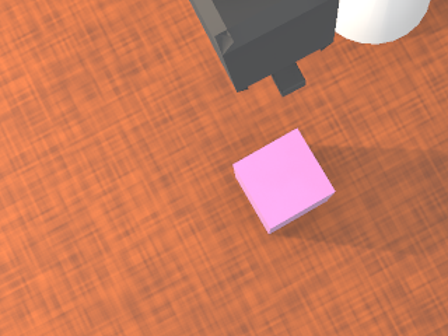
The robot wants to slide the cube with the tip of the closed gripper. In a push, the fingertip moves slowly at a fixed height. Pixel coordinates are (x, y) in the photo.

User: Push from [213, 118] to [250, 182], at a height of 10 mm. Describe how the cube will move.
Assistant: It slides, and turns counterclockwise by about 35° (seen from above).
